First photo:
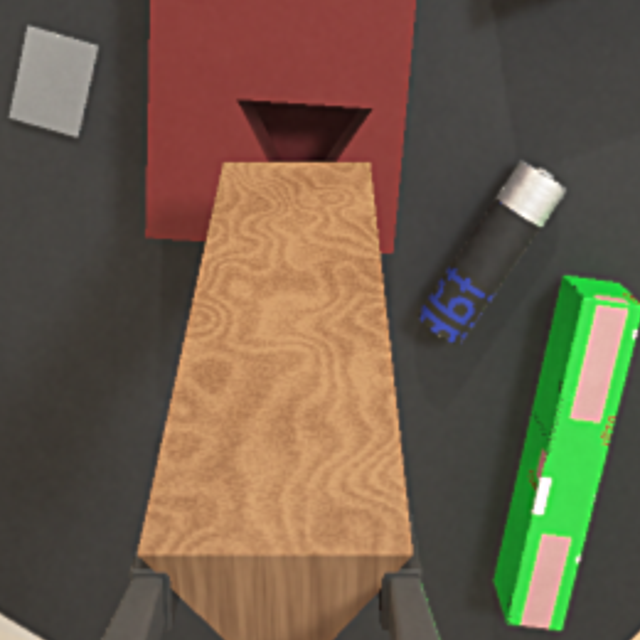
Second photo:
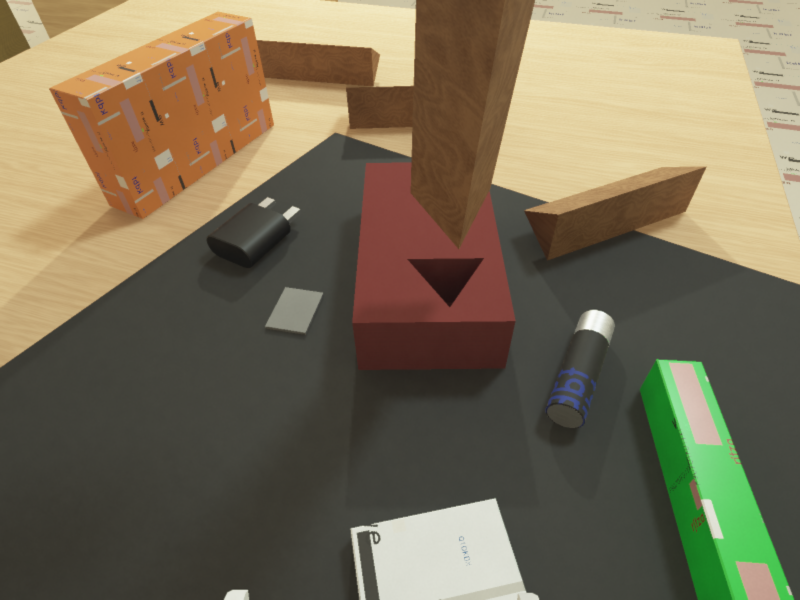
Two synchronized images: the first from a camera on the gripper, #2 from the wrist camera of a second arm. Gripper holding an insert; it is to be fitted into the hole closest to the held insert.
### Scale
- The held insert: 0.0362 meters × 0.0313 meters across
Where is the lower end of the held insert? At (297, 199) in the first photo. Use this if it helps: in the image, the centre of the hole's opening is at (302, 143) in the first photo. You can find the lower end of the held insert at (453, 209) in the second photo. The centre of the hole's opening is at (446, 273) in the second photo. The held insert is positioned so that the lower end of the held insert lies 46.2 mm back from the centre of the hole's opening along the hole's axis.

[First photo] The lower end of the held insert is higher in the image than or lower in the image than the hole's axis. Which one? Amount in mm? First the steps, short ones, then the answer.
Tip at (297, 199), hole at (302, 143)
Gap along the axis ≈ 46.2 mm
Pushed straight in, it lands at (301, 167)
Its miss has a component of 24.2 px down in the image
Scale that way ≈ 3.26 px/mm
Offset = 24.2 / 3.26 = 7.4 mm
Final answer: Lower, 7.4 mm

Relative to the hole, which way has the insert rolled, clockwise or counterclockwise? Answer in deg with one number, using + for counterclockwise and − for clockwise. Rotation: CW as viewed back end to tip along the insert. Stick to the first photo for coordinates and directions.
4

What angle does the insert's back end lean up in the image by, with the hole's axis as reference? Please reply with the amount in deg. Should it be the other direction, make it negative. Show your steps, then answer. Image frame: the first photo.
Tip at (297, 199)
50 mm back along its center line: (291, 317)
If it were straight, that would be at (290, 252)
The difference has a component of 67.5 px down in the image
At about 4.76 px/mm, that's 67.5 / 4.76 = 14.2 mm
Its back end leans asin(14.2 / 50) = 16° that way, so its tip points up in the image
Final answer: -16
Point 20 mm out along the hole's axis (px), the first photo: (300, 153)
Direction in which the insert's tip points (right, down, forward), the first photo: [0.00, -0.51, 0.86]
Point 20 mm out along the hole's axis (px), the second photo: (448, 244)
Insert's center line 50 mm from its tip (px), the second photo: (465, 123)
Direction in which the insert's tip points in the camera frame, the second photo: [0.00, 0.45, 0.89]
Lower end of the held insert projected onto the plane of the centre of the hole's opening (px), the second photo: (448, 284)

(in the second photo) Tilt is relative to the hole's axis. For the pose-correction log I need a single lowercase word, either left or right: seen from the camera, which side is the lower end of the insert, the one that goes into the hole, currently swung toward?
left

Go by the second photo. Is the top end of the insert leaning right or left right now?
Right
